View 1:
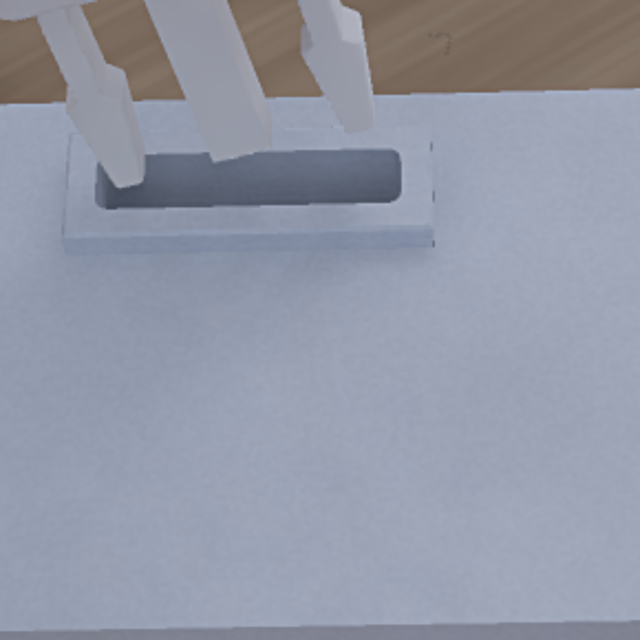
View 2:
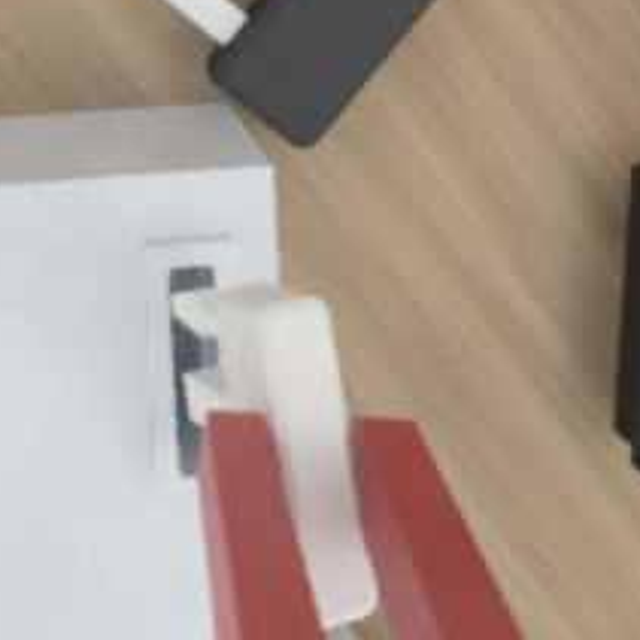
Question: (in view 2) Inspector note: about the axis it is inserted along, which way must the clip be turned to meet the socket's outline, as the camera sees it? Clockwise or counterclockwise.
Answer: clockwise
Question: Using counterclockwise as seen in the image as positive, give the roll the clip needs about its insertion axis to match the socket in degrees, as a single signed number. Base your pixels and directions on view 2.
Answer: -3
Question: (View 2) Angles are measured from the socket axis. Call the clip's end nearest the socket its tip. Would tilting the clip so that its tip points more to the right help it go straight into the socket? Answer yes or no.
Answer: yes
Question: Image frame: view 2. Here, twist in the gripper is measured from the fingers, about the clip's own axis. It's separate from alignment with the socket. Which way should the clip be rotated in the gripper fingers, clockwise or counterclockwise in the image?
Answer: Clockwise
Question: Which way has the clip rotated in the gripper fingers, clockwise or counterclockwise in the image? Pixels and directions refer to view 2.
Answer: Counterclockwise
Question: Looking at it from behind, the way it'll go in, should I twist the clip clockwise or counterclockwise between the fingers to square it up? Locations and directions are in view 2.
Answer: clockwise
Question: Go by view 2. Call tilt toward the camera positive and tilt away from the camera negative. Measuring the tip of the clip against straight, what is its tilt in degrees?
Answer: -11°
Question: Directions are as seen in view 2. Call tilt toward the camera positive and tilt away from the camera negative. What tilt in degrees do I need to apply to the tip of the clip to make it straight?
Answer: +11°
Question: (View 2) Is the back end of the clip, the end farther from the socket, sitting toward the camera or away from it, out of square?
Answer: Toward the camera
